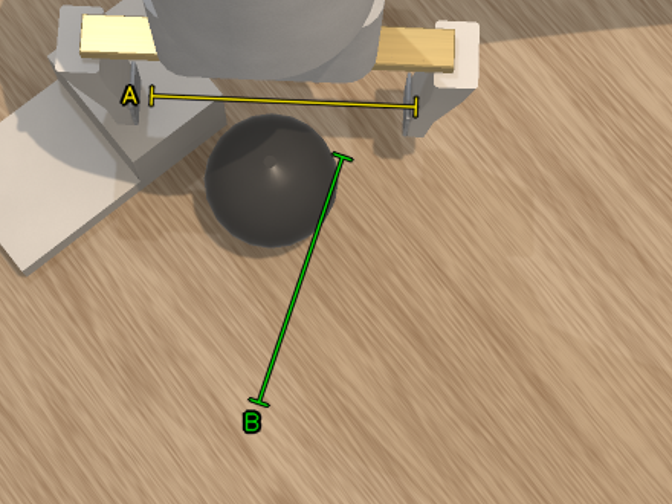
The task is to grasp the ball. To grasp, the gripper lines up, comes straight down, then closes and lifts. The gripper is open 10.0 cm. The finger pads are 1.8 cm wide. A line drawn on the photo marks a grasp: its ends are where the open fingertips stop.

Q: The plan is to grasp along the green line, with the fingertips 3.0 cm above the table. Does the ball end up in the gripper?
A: No.
